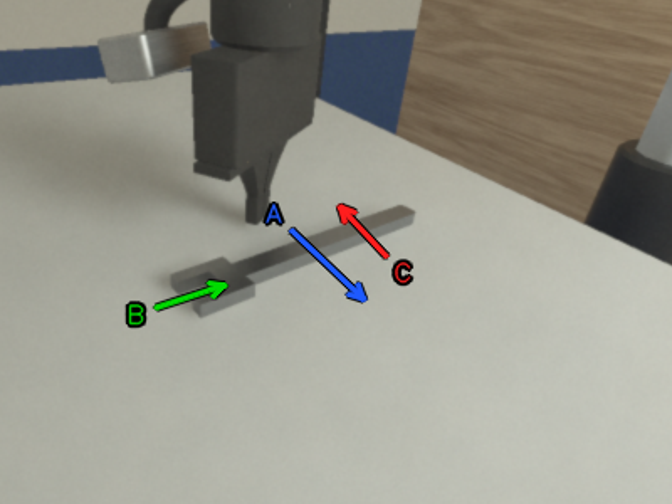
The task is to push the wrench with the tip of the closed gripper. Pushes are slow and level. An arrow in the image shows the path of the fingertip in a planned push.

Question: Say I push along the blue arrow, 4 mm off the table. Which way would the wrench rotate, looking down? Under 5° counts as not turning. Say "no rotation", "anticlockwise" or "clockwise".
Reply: clockwise
